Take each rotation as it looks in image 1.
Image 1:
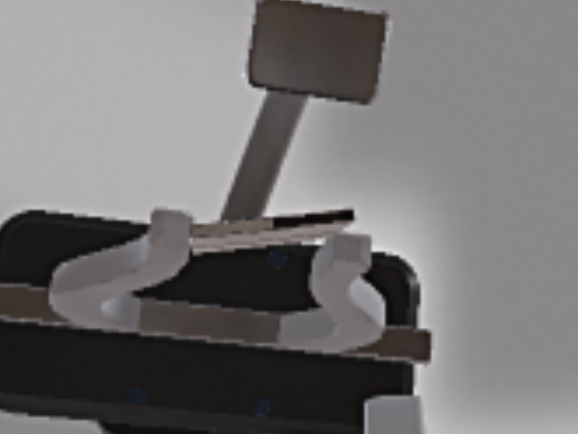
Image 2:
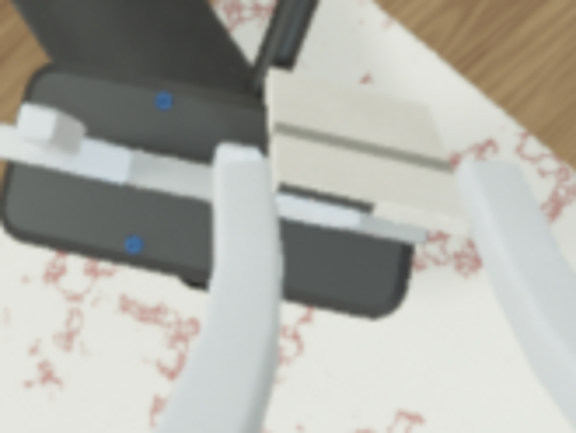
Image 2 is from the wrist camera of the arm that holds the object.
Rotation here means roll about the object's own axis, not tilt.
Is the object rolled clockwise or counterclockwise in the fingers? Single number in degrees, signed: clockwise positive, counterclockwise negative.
-13.0
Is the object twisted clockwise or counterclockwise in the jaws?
Counterclockwise
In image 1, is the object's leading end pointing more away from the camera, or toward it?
Toward
